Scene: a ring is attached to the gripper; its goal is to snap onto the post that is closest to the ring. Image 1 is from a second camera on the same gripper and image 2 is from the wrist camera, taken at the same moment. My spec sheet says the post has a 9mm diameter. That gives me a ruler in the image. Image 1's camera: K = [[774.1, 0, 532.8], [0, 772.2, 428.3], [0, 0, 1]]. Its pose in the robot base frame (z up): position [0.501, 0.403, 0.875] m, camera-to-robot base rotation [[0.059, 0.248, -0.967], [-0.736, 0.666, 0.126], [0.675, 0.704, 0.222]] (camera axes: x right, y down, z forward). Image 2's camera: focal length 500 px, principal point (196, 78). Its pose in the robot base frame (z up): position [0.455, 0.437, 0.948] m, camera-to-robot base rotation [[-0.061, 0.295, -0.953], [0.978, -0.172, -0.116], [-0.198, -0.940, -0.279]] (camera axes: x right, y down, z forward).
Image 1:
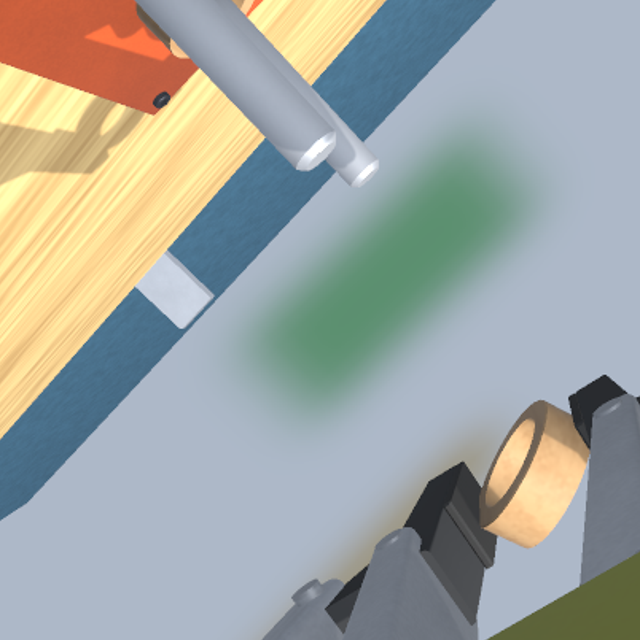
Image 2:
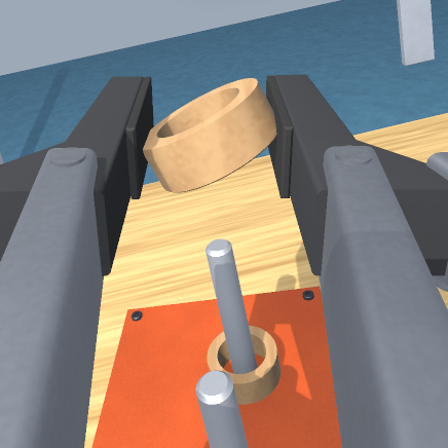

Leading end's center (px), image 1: (509, 462)
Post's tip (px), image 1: (321, 156)
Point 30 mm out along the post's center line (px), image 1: (449, 292)
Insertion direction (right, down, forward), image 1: [-0.67, -0.70, -0.22]
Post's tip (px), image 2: (213, 383)
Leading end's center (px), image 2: (221, 153)
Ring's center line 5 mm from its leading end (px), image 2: (208, 131)
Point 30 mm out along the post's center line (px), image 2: (187, 276)
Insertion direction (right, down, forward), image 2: [0.20, 0.94, 0.28]
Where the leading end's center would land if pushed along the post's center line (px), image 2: (269, 388)
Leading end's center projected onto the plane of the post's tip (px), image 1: (262, 210)
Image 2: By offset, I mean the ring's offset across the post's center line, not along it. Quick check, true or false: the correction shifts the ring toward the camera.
False
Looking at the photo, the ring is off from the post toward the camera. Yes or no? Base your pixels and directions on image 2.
Yes
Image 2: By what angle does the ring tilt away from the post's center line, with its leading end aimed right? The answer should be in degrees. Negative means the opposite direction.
17
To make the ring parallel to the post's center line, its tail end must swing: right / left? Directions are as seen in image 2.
Right
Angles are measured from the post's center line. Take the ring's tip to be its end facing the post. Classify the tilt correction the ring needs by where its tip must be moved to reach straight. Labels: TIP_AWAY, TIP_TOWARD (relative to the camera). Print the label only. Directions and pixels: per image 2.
TIP_AWAY
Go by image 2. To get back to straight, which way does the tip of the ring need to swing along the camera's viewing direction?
Away from the camera
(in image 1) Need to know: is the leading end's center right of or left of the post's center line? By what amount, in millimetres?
Left, 13.1 mm
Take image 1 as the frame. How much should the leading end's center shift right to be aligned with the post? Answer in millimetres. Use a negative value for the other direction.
13.1
